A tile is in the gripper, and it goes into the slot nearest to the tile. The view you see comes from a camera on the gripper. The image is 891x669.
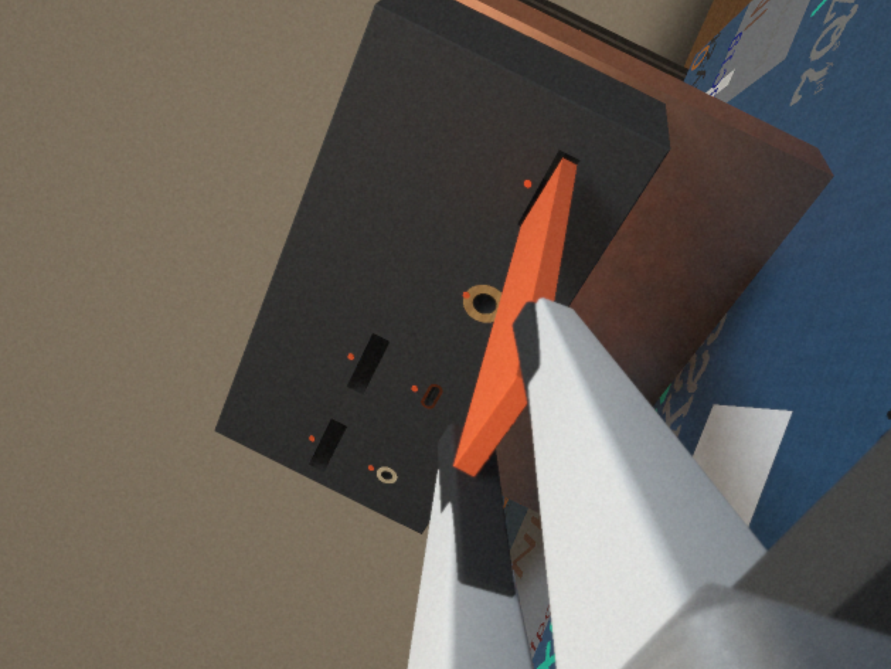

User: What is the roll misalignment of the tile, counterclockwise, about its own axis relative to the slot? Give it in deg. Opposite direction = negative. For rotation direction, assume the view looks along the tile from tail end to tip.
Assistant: -2
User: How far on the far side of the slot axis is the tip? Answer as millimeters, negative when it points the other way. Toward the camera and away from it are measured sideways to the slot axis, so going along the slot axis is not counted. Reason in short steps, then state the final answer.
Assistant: Tip at x=548, y=196, slot at x=547, y=193
Gap along the axis ≈ 3.6 mm
Pushed straight in, it lands at x=549, y=190
Its miss has a component of 3.0 px to the near side
Scale that way ≈ 3.54 px/mm
Offset = 3.0 / 3.54 = 0.8 mm
So: -0.8
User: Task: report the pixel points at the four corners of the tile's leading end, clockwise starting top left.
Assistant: x=562, y=157, x=577, y=165, x=534, y=232, x=521, y=225
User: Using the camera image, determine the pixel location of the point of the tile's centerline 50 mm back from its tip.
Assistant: x=525, y=296
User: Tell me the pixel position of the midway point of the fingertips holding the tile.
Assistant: x=502, y=383
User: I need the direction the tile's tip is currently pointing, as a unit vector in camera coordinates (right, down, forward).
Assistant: [0.23, -0.45, 0.86]
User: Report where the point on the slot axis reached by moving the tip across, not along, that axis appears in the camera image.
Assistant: x=546, y=198
